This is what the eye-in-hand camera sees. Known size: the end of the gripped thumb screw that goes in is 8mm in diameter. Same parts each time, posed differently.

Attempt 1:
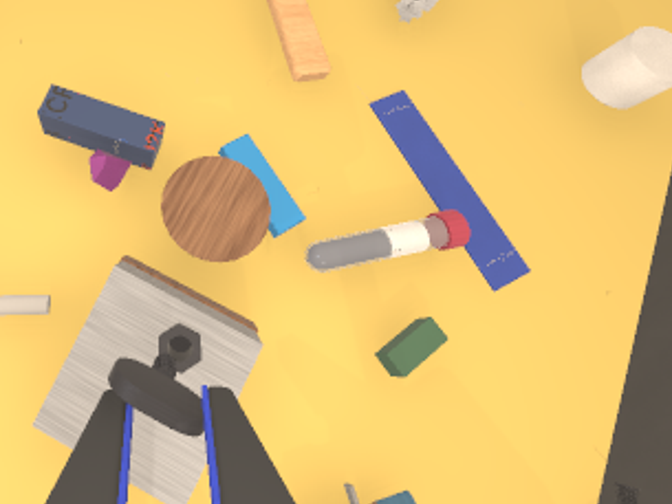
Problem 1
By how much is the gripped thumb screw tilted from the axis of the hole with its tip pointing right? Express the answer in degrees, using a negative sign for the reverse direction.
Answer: 0
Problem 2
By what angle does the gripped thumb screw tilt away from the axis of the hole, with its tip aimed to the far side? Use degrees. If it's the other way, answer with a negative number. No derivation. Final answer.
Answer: 0
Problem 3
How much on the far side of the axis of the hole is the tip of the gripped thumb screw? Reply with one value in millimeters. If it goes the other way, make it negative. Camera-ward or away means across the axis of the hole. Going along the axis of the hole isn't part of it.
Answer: 2.9
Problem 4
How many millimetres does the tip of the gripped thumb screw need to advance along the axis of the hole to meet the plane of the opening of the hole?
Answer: Can't tell exactly when looking along the axis: probably 1 to 20 mm. A look from the side would help.

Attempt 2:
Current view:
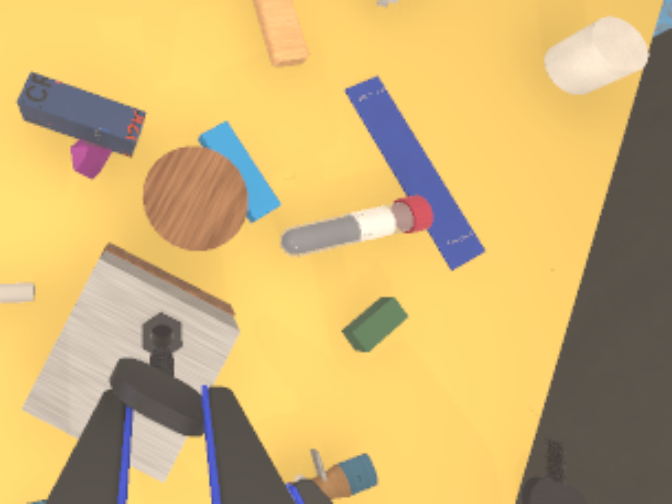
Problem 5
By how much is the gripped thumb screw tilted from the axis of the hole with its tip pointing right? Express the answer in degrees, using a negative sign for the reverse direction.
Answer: 0
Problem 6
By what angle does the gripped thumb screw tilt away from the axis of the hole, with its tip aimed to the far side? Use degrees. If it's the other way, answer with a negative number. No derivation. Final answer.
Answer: 0
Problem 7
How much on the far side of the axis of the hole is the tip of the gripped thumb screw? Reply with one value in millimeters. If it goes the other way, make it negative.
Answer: 0.0
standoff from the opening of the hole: 21.3 mm
